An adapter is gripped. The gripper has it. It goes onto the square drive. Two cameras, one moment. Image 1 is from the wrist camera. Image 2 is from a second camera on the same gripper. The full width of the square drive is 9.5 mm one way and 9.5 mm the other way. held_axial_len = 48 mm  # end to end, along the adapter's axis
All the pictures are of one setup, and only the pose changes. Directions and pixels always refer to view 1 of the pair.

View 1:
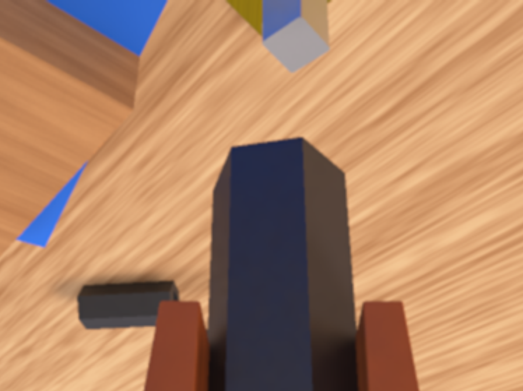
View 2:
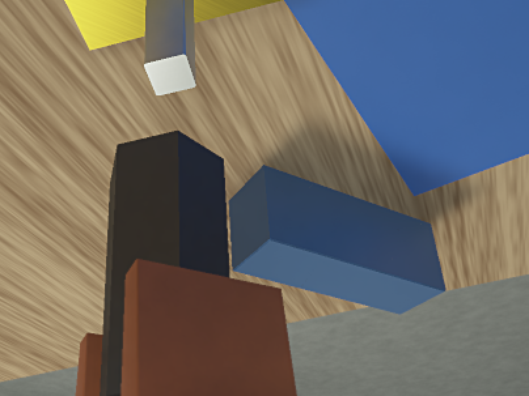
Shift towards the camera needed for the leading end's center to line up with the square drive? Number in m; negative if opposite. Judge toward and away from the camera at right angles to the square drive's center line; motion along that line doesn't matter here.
0.002
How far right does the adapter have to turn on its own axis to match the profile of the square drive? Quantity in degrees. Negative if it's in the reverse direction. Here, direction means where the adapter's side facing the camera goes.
-28
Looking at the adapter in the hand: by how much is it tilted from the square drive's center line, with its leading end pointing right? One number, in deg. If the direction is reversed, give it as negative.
-1
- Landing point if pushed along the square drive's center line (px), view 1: (277, 56)
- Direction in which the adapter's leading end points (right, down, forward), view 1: [-0.02, -0.89, 0.45]
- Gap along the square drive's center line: 0.030 m

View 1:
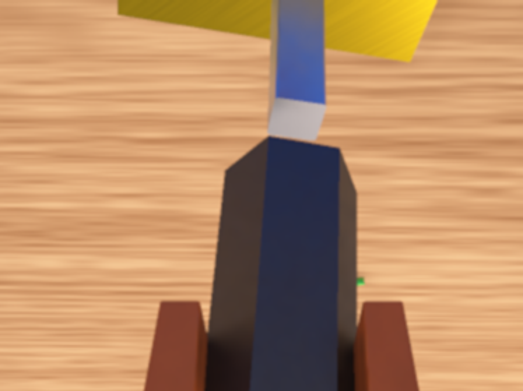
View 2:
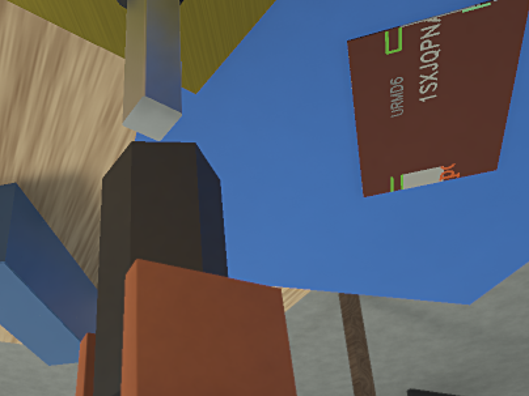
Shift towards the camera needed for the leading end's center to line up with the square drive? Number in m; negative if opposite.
-0.002
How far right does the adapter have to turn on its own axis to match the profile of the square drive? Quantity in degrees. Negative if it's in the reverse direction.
-1
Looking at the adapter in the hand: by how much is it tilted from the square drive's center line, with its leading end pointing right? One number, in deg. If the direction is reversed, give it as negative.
2
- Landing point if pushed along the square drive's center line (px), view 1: (292, 112)
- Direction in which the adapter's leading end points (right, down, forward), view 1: [0.05, -0.89, 0.45]
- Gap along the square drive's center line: 0.015 m

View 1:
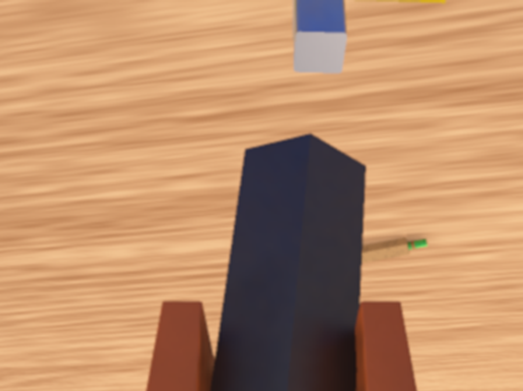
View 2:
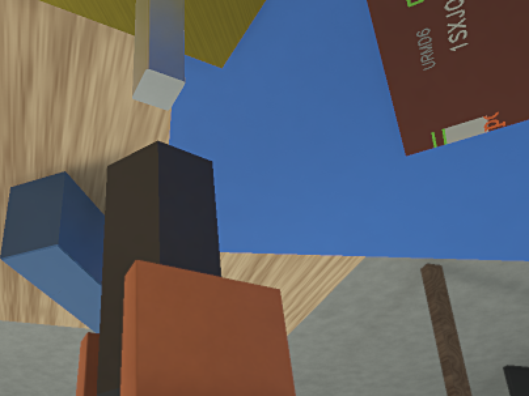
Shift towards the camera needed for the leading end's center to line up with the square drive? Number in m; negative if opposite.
0.000
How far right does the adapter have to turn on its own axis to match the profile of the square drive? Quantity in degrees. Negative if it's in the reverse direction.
26
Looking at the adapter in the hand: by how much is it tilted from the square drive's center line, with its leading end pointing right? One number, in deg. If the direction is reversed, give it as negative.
5
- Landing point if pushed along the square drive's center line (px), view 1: (299, 55)
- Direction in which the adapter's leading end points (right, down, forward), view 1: [0.09, -0.90, 0.43]
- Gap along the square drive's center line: 0.029 m

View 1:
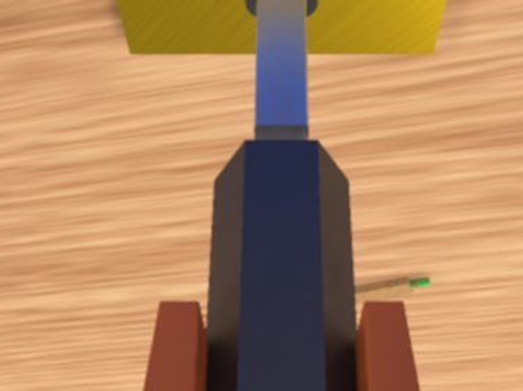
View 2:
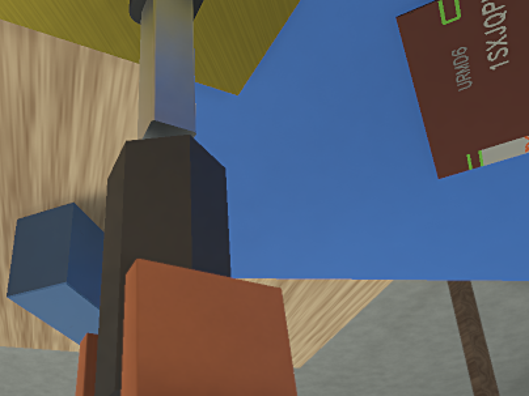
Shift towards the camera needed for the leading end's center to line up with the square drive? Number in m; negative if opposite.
0.000
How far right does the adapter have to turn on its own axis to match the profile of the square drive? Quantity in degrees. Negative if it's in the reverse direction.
0
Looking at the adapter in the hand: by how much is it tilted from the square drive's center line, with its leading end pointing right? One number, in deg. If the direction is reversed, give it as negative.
0
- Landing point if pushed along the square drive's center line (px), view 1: (281, 144)
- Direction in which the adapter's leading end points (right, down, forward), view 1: [0.00, -0.90, 0.44]
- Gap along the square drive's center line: 0.008 m

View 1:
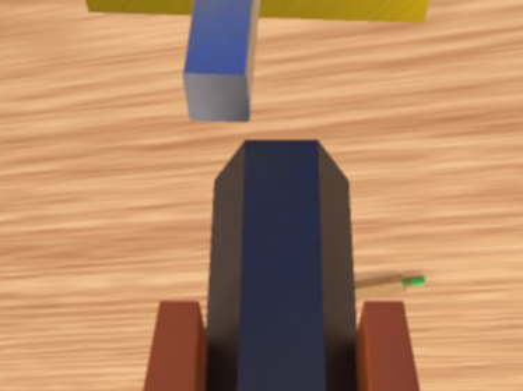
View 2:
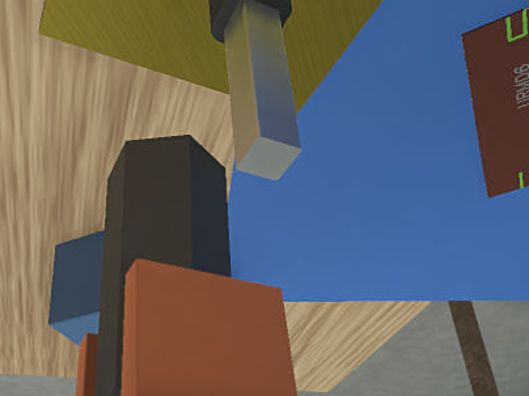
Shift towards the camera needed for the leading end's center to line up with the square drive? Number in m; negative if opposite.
0.016
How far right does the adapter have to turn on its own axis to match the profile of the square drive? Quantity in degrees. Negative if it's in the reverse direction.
0
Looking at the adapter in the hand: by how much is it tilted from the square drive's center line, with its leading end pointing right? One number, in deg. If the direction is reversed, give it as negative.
-3
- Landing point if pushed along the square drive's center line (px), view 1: (281, 175)
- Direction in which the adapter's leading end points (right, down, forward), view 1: [0.00, -0.90, 0.44]
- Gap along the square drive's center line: 0.001 m
